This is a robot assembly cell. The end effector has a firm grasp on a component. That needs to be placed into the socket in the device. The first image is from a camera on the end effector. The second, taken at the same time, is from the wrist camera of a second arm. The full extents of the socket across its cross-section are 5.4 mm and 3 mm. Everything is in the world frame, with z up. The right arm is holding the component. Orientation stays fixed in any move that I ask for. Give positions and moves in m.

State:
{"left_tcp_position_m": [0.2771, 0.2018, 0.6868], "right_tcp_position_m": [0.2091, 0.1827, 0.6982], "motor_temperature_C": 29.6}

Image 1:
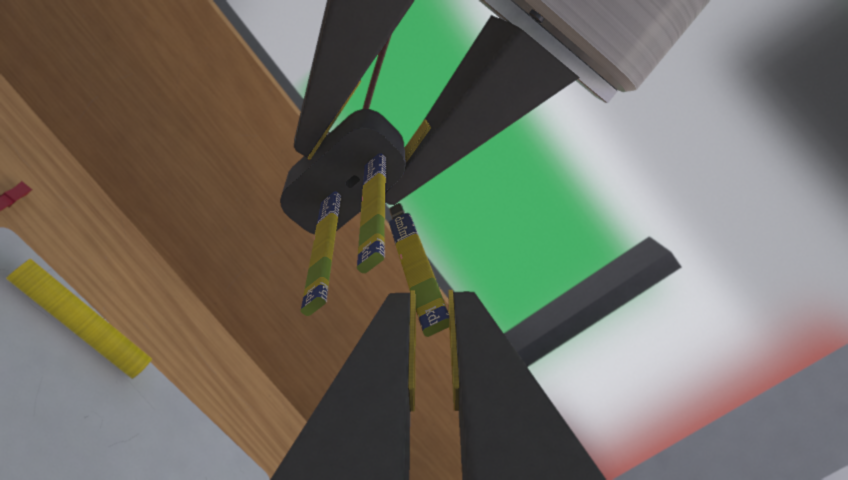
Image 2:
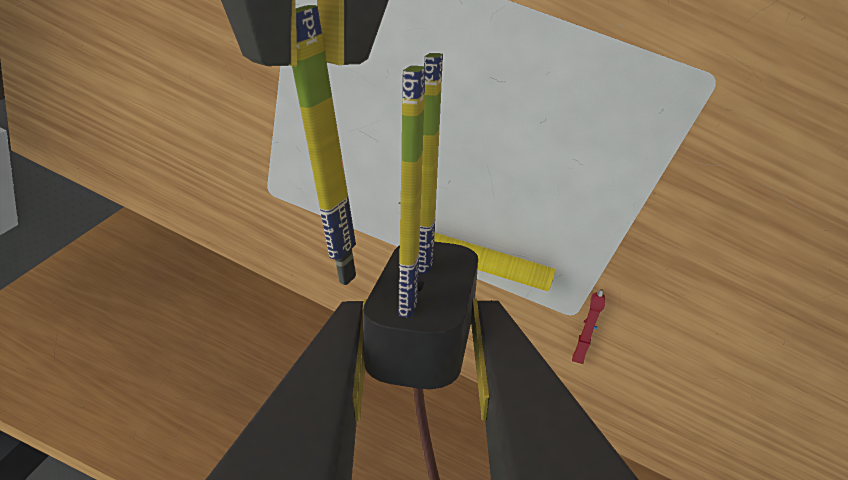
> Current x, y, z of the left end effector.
[0.2771, 0.2018, 0.6868]
